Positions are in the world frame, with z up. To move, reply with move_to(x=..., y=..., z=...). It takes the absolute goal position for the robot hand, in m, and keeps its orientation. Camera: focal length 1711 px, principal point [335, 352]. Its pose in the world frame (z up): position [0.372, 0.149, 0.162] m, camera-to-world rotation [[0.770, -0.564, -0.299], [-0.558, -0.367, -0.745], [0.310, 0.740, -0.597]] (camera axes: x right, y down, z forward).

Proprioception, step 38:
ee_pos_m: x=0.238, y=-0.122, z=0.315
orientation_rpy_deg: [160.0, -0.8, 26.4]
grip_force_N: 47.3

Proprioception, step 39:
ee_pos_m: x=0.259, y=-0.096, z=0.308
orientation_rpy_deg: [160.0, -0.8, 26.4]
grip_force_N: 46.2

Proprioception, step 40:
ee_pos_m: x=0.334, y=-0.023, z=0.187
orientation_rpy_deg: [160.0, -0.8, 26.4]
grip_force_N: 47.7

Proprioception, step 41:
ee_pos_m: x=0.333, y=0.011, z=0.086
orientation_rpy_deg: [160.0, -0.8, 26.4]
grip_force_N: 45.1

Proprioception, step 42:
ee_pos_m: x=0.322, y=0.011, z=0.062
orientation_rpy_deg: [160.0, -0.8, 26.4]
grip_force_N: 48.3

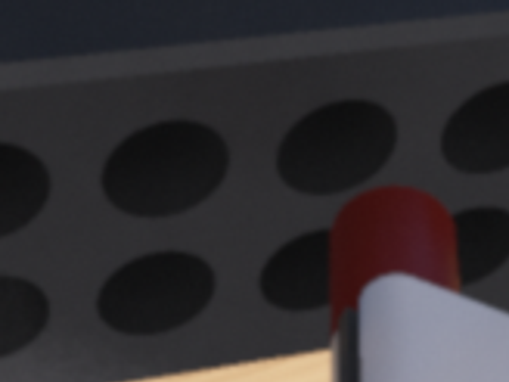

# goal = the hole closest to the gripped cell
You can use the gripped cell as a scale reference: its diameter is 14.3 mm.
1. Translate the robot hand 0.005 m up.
move_to(x=0.322, y=0.011, z=0.067)

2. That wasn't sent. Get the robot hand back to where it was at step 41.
move_to(x=0.333, y=0.011, z=0.086)

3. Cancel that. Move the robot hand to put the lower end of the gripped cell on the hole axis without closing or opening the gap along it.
move_to(x=0.322, y=0.016, z=0.062)
